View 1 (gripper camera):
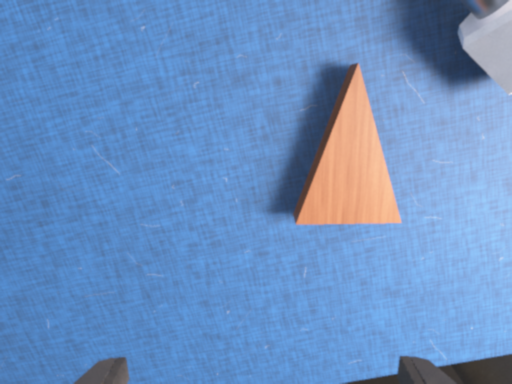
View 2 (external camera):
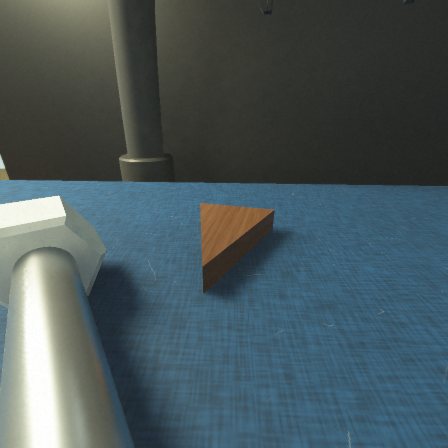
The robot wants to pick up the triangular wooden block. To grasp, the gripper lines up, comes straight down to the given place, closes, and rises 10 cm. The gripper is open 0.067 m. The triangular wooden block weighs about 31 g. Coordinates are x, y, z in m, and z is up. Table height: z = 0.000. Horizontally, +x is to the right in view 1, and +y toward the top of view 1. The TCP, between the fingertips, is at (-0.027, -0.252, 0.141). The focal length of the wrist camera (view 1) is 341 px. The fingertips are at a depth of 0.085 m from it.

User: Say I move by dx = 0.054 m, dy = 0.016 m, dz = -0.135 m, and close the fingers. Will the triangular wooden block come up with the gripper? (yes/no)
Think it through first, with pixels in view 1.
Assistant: Open fingertips: (294, 175) and (404, 173)
Their height above the table: 0.006 m
Way in: clear.
The fingers overlap it by 0.011 m from their tips.
Width at the pads: 0.045 m
Once gripped, the pads press on it about 20° from head-on.
Weight: about 31 g
Center of mass: (347, 171), 0.002 m horizontally from the middle of where it's gripped
The pads can hold that.
Answer: yes

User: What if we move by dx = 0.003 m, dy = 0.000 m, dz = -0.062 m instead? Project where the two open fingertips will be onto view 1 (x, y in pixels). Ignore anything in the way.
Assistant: (189, 253) and (348, 251)

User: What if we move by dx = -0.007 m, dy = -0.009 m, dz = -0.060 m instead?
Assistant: (166, 273) and (324, 272)

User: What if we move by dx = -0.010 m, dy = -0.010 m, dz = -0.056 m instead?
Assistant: (155, 281) and (316, 280)

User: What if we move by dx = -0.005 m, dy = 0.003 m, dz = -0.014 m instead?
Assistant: (127, 319) and (360, 318)

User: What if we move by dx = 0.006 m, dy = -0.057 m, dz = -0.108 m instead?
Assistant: (214, 303) and (326, 303)

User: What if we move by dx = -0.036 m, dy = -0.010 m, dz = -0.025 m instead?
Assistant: (50, 331) and (254, 330)

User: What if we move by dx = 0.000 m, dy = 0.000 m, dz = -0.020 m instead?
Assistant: (152, 315) and (371, 314)
